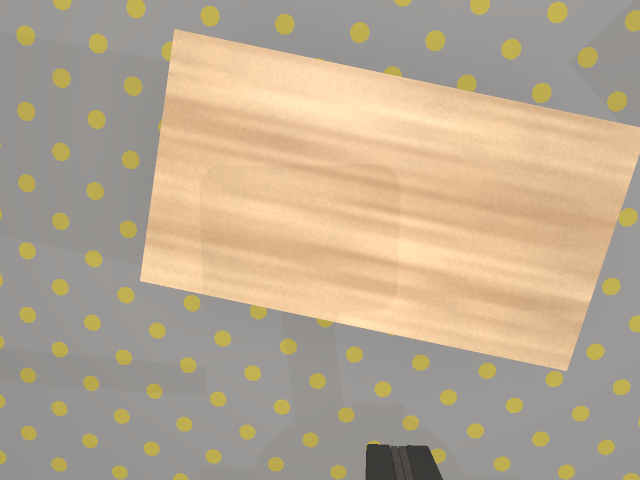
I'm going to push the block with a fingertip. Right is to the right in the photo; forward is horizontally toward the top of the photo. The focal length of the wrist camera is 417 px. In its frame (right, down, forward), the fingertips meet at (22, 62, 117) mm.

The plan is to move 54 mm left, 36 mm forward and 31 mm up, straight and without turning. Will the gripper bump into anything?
No

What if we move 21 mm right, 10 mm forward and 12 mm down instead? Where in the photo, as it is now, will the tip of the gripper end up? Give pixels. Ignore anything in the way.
(460, 404)

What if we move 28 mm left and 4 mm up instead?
(294, 469)
